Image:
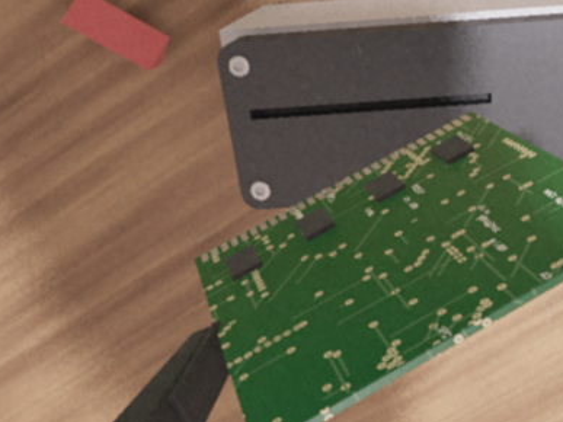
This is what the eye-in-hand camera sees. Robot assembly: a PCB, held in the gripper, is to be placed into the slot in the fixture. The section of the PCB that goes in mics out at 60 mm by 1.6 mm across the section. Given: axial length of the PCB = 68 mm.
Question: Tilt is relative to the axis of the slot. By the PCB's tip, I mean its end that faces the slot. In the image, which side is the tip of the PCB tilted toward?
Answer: Left

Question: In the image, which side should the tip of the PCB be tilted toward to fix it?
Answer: Right

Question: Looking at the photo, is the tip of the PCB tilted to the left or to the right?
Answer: To the left.

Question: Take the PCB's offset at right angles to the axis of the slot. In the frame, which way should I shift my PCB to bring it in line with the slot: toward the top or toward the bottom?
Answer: top

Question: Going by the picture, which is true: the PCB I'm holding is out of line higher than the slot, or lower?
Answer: lower

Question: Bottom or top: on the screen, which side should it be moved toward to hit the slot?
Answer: top

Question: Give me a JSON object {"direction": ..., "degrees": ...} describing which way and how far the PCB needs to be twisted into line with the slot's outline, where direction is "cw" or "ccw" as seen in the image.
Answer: {"direction": "cw", "degrees": 19}

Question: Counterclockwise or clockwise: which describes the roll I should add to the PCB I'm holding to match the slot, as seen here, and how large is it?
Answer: Clockwise, 19°.
